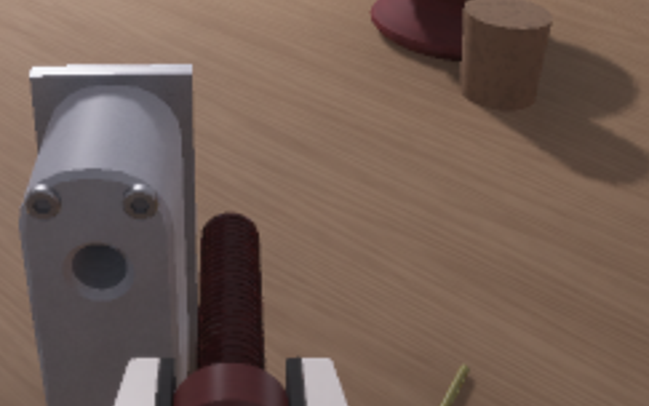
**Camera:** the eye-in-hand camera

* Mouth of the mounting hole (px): (98, 272)
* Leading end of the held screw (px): (230, 235)
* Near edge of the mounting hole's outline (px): (99, 249)
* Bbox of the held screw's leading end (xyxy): [201, 211, 258, 258]
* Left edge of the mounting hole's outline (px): (70, 269)
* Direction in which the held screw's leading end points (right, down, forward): [-0.01, -0.55, 0.84]
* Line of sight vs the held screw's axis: 34.1 degrees
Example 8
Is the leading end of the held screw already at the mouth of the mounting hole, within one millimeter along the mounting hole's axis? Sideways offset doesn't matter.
No
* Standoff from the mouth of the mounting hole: 0.007 m
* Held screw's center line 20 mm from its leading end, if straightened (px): (230, 310)
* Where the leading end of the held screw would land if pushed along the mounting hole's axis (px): (230, 211)
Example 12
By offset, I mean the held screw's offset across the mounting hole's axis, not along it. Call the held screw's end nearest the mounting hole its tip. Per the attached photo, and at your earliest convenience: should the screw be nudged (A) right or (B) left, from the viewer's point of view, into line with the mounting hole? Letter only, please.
B
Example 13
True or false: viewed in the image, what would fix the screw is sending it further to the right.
False
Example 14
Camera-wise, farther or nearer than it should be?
Nearer
